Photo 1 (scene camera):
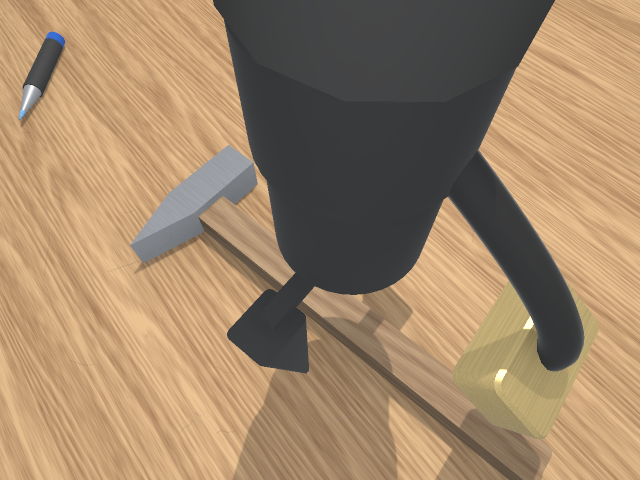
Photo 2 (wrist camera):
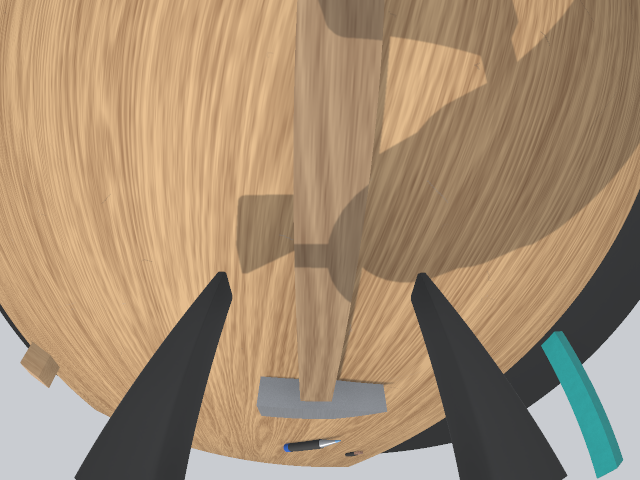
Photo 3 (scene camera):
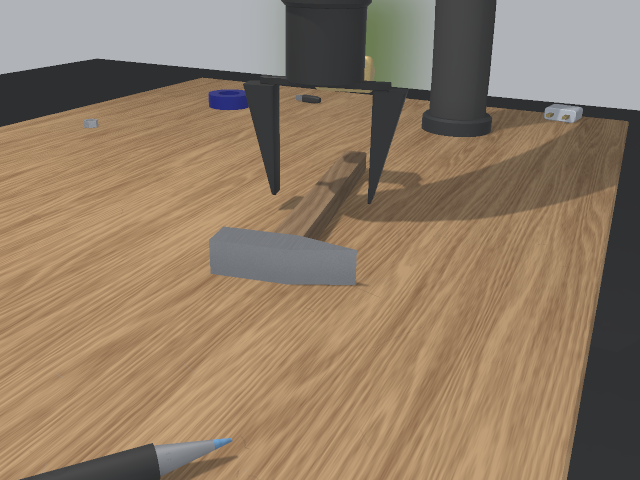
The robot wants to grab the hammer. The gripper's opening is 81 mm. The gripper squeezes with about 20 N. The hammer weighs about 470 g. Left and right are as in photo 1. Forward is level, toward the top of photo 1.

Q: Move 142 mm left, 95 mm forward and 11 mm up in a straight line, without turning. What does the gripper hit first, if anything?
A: The hammer
